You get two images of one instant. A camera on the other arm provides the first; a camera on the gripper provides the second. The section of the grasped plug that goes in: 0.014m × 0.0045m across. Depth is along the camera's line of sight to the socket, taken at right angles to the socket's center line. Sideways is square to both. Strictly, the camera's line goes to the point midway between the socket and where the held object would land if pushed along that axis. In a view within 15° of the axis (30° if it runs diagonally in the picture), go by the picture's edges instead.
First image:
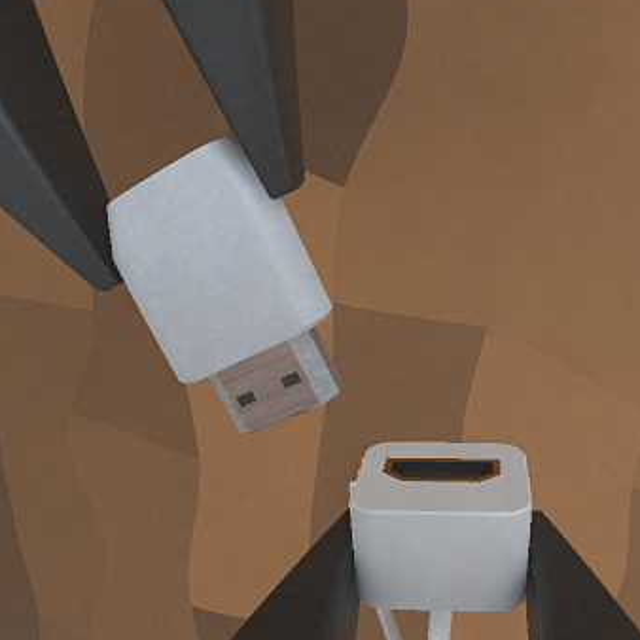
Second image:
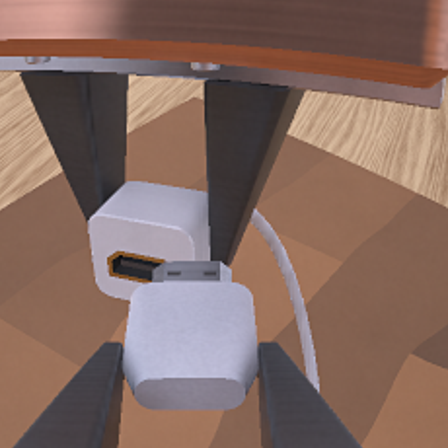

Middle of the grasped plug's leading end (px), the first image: x=289, y=412
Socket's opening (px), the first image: x=441, y=469
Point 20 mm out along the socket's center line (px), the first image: x=441, y=334
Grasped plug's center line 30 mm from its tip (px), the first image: x=174, y=189
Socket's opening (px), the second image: x=142, y=269
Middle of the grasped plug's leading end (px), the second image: x=192, y=271
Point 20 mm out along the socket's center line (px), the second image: x=98, y=324
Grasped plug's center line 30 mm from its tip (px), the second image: x=190, y=383
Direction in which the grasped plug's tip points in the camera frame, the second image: [0.03, -0.66, 0.75]
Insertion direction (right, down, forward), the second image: [0.39, -0.64, 0.66]
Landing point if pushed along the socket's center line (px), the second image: x=219, y=232
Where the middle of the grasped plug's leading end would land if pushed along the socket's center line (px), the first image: x=301, y=513

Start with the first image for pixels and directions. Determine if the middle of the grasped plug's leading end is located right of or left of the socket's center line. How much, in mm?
Left, 19.5 mm

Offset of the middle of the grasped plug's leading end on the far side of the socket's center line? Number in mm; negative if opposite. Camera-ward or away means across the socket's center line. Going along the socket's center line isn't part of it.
-9.8

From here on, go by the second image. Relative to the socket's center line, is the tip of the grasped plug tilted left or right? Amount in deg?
Left, 17 degrees
